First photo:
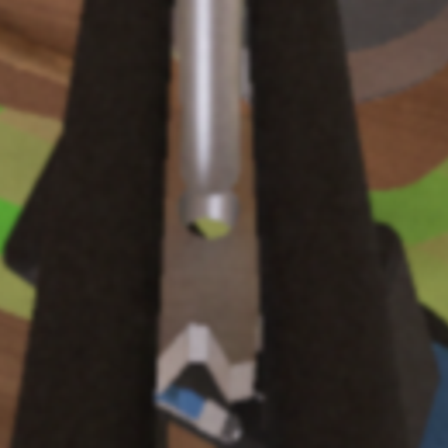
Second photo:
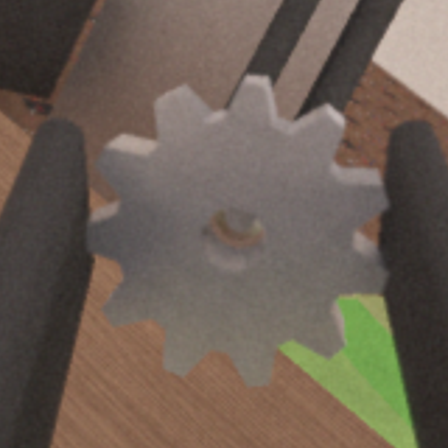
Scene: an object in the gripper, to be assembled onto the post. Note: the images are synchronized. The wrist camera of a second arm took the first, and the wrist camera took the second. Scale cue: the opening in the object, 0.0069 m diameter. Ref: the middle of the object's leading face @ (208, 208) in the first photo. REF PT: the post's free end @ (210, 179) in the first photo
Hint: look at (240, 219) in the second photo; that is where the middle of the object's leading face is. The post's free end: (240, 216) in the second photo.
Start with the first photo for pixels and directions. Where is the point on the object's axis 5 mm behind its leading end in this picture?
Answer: (207, 232)

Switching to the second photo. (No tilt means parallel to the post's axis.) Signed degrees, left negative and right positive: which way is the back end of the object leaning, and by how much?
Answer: -4°

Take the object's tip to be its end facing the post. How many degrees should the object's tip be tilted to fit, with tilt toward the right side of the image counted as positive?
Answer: -4°

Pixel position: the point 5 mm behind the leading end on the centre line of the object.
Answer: (235, 231)

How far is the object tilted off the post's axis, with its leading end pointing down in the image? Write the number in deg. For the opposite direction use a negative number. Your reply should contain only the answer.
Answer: -5

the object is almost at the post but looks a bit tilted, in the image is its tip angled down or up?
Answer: its tip is angled up.

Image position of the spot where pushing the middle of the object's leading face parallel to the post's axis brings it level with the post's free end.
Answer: (241, 212)

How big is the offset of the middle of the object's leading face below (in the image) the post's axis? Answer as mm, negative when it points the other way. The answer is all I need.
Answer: -0.5

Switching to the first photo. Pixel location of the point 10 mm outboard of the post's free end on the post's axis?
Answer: (210, 236)

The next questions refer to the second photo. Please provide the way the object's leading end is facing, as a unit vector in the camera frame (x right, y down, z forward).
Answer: [0.08, -0.15, 0.99]

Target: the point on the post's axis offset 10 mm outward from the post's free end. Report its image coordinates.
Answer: (238, 233)

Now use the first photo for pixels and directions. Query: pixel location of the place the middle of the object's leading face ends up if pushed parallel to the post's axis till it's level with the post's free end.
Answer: (208, 183)

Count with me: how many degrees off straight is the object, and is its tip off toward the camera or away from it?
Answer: 6 degrees, toward the camera.

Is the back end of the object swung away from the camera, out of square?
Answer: Yes
